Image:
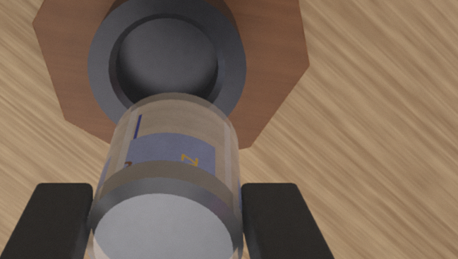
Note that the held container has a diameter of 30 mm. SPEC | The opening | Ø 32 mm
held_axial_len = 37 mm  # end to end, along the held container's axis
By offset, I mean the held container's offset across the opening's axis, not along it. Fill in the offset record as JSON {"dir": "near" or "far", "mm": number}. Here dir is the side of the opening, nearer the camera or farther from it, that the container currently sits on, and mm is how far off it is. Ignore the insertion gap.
{"dir": "far", "mm": 4}
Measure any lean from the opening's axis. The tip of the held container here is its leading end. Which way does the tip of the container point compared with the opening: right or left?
Right
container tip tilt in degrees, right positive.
2
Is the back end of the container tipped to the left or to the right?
left
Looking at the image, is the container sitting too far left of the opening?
No
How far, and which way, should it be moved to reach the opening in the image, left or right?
4 mm left
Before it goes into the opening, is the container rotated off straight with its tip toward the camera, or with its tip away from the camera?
It's rotated with its tip toward the camera.
